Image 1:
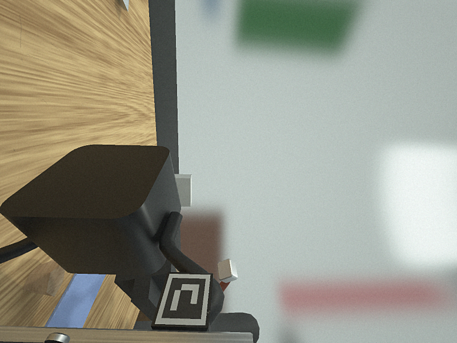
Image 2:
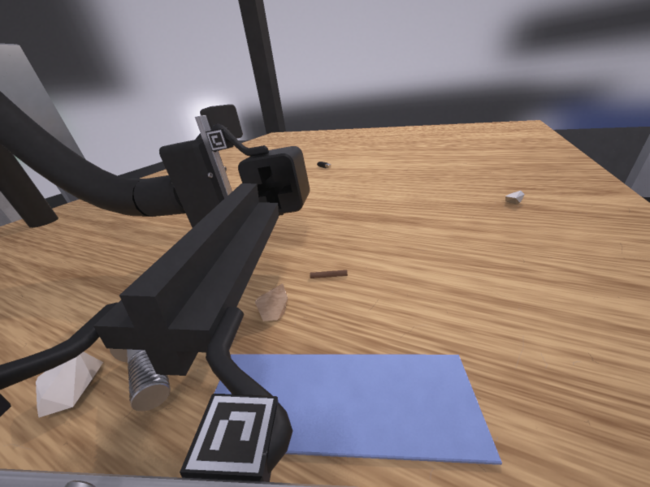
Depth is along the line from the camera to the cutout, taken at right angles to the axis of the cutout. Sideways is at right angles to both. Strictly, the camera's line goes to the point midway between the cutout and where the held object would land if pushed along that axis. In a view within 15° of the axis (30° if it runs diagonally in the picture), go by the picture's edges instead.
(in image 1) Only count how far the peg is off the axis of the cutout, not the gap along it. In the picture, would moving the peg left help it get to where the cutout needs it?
No

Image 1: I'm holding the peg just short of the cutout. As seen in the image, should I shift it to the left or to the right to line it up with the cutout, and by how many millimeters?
To the right, 2 mm

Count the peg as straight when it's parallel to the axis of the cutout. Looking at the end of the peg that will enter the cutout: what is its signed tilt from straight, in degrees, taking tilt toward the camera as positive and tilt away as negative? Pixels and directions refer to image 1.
4°

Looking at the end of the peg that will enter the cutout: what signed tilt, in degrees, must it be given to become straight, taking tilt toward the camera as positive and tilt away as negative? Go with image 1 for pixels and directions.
-4°

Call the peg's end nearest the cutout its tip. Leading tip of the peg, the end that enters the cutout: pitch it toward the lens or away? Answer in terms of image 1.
Away
